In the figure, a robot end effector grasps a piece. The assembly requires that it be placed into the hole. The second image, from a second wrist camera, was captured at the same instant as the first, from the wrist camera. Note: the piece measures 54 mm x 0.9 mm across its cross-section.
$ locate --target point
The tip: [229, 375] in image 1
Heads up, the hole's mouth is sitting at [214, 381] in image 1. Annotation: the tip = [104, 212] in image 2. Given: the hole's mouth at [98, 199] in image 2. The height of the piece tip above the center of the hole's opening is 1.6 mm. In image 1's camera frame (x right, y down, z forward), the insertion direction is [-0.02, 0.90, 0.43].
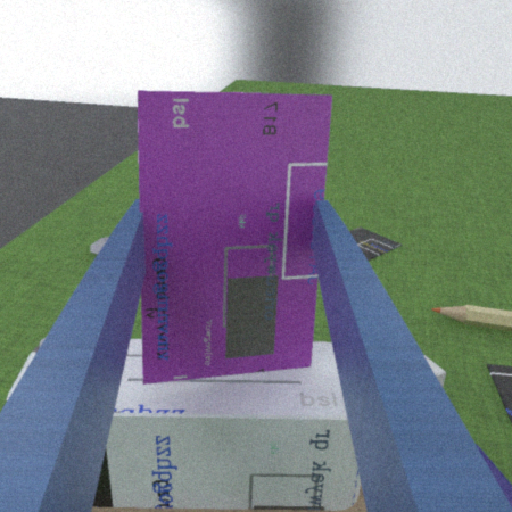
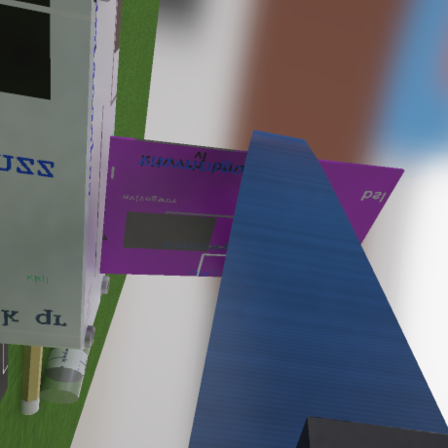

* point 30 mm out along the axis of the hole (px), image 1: [214, 299]
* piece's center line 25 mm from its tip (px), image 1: [232, 301]
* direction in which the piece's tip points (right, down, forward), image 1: [-0.03, 0.96, 0.28]
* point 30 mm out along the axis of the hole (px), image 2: [205, 213]
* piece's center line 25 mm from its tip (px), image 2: [191, 218]
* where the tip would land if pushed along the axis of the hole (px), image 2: [98, 212]
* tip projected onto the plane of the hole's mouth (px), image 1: [229, 378]

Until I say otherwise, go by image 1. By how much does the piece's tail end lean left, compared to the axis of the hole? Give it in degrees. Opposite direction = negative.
-1

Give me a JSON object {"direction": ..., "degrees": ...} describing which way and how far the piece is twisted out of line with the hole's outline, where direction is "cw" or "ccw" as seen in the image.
{"direction": "ccw", "degrees": 14}

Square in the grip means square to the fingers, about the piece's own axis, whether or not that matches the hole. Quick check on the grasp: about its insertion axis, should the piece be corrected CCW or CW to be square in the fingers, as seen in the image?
CW

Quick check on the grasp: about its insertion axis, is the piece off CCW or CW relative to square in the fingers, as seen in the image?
CCW

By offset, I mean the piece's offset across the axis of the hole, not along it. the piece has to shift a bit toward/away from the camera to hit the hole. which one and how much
toward, 1.0 mm

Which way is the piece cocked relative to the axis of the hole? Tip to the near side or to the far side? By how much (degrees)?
near side, 9 deg

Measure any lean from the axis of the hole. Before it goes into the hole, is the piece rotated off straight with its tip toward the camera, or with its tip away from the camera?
It's rotated with its tip toward the camera.

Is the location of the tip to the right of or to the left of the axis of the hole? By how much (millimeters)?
right, 4.8 mm

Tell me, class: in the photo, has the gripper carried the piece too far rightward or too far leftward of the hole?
It has carried it too far rightward.

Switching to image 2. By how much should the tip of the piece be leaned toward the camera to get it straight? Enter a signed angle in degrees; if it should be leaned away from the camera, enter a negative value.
-8°

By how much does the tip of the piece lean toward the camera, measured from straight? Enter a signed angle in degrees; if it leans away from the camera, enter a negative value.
8°
